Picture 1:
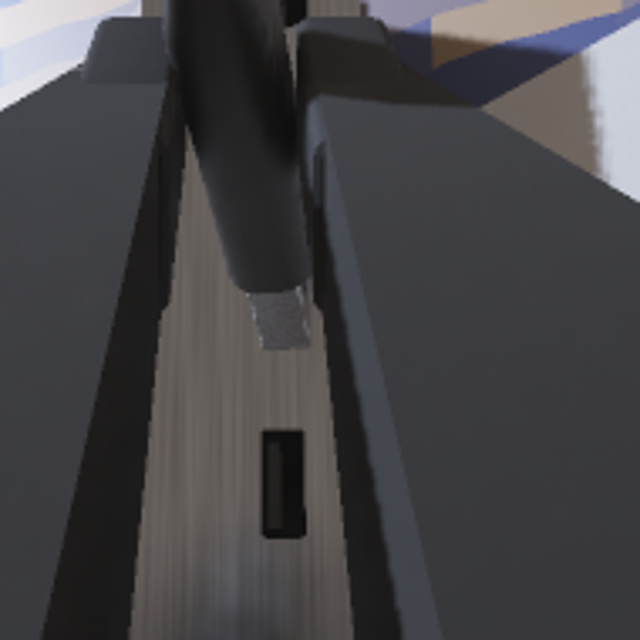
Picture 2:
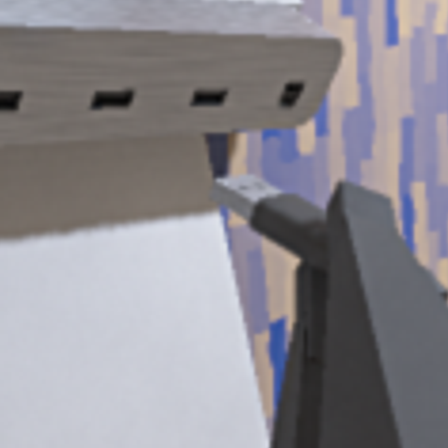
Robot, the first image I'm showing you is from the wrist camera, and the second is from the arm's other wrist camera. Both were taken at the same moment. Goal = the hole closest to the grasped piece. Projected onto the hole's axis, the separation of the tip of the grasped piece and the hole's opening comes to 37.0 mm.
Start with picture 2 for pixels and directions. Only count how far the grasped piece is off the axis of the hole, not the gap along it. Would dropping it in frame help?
Yes
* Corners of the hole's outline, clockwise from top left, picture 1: x=260, y=429, x=304, y=429, x=306, y=538, x=261, y=538

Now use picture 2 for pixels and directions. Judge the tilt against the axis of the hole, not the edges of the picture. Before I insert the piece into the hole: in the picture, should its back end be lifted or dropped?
Dropped

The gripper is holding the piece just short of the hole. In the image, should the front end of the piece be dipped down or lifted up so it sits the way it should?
up
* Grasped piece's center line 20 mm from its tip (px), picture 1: x=259, y=175
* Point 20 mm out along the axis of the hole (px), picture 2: x=167, y=145
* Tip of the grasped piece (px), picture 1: x=286, y=292
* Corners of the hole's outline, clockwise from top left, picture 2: x=95, y=90, x=136, y=89, x=129, y=108, x=89, y=109
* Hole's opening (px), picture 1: x=283, y=482
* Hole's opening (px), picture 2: x=112, y=99
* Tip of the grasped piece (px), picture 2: x=229, y=185

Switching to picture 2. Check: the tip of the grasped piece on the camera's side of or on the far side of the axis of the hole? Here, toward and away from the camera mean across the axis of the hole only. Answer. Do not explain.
Far side

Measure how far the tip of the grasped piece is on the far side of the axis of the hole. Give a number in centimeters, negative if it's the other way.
0.28
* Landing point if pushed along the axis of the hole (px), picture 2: x=124, y=98
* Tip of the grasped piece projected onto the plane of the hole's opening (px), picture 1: x=280, y=453
